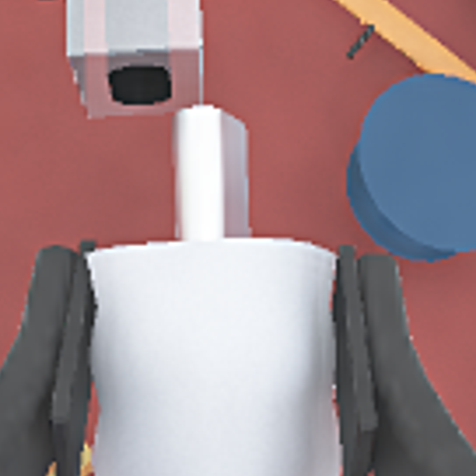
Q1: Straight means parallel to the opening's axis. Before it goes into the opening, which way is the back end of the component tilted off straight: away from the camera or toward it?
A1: The back end is tilted 4° away from the camera.

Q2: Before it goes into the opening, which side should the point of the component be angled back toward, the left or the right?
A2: It should be angled back toward the left.

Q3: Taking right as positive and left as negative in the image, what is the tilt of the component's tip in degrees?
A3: 2°

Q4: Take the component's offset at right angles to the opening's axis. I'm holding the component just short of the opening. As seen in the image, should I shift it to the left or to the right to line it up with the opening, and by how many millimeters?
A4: To the left, 9.6 mm
